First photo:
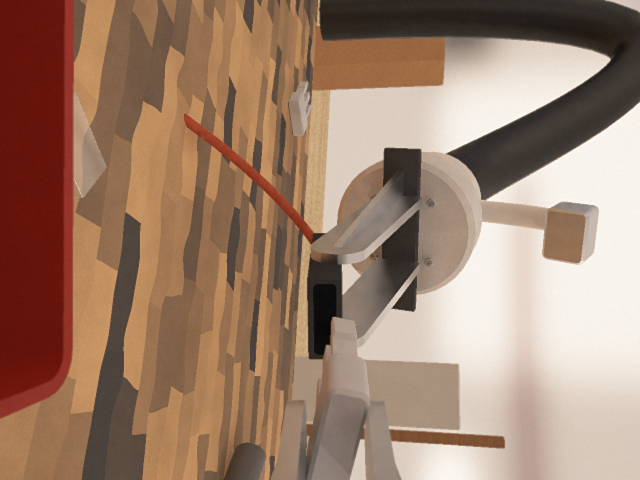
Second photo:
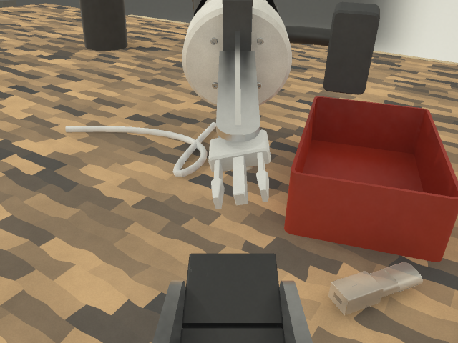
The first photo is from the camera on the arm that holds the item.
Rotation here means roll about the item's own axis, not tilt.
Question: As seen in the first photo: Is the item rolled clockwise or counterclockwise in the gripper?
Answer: Clockwise
